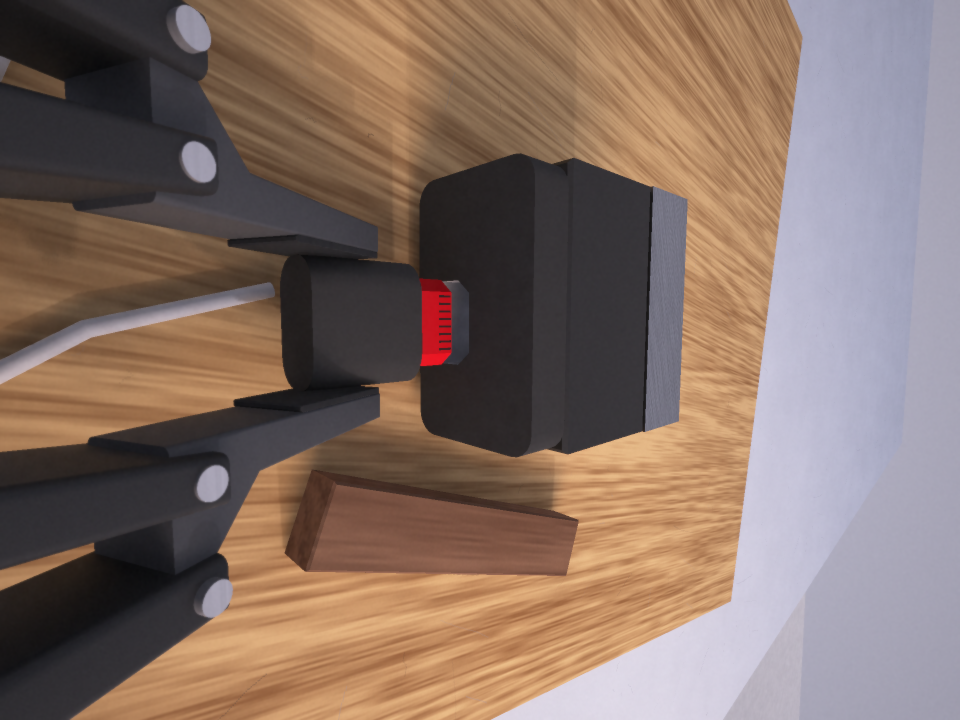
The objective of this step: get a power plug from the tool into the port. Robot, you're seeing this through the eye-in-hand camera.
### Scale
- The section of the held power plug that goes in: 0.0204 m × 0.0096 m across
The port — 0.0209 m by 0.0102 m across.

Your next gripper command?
It's lined up and straight, so guide it straight in.
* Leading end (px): (439, 322)
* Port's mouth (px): (455, 322)
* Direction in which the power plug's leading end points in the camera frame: [0.73, -0.06, 0.68]
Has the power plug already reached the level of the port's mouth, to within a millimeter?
No
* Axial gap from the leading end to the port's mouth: 5 mm
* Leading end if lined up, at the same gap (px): (440, 322)
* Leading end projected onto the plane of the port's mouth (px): (454, 322)
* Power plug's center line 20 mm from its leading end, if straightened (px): (366, 322)
